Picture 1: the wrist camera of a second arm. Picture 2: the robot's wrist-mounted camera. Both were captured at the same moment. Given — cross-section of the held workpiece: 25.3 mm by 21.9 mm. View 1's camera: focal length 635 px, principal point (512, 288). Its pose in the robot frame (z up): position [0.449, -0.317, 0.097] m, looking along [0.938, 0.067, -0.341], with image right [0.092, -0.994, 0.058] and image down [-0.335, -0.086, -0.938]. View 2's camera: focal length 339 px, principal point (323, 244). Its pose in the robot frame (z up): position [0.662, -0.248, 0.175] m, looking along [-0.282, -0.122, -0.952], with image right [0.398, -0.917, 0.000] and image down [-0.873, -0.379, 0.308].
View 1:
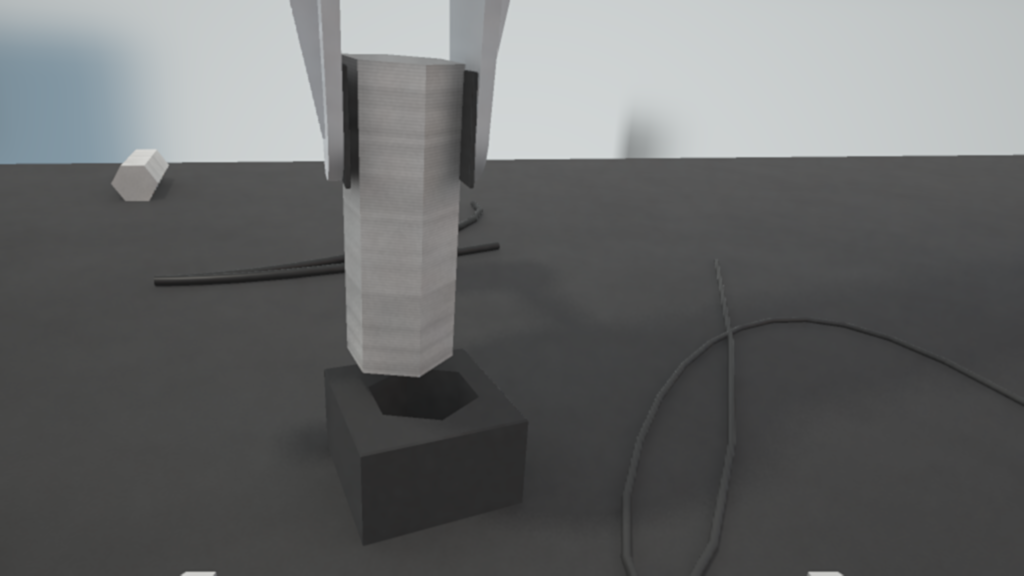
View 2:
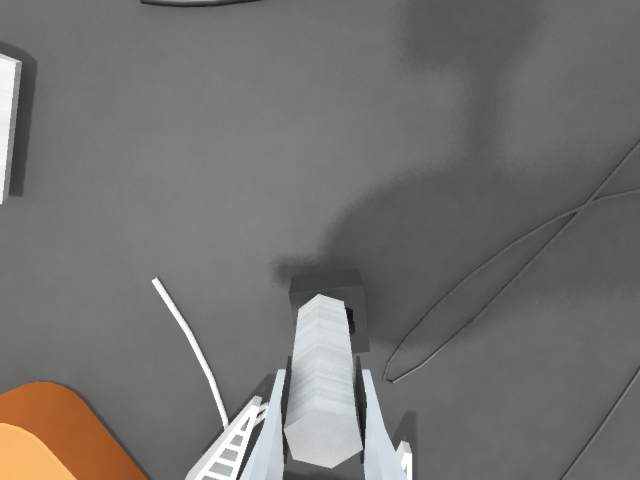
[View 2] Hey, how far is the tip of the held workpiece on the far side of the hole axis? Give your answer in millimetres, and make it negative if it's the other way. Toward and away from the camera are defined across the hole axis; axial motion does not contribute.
-8.3
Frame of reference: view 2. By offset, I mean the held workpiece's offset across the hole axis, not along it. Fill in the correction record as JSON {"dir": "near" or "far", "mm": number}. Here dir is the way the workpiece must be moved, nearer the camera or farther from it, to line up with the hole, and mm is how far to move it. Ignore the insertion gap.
{"dir": "far", "mm": 8.3}
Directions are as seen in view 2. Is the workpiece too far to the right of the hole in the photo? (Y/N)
N
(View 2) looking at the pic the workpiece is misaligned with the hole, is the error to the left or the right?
to the left
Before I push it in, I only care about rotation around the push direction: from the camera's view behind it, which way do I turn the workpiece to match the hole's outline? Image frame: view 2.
Clockwise
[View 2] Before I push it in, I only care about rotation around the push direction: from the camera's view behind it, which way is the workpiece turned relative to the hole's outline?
Counterclockwise
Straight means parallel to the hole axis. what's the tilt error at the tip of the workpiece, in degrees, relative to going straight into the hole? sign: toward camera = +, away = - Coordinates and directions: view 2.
+3°
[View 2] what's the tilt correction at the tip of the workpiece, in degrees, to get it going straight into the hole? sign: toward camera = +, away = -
-3°
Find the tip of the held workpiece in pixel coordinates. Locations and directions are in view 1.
(399, 351)
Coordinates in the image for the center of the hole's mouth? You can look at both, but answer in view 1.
(423, 391)
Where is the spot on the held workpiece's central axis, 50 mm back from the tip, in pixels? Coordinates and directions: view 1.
(401, 142)
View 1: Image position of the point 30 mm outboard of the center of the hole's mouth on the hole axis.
(424, 271)
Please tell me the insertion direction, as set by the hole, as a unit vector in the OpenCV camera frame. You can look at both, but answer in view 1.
[-0.06, 0.94, 0.34]
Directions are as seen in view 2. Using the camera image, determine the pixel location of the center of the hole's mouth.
(331, 323)
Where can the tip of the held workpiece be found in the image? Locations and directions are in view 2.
(323, 316)
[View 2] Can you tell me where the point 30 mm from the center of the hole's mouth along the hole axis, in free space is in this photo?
(333, 361)
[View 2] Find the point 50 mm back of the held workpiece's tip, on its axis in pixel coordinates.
(323, 396)
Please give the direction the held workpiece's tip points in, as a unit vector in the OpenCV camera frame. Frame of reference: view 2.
[0.00, -0.36, 0.93]
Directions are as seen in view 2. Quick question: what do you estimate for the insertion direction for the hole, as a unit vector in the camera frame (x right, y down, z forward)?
[0.00, -0.31, 0.95]
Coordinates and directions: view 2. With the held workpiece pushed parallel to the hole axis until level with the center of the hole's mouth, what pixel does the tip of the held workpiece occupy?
(323, 309)
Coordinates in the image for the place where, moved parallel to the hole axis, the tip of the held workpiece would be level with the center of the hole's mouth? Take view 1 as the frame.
(400, 377)
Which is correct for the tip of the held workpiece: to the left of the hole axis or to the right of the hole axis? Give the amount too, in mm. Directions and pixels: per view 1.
left, 5.5 mm
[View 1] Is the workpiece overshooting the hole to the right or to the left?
left
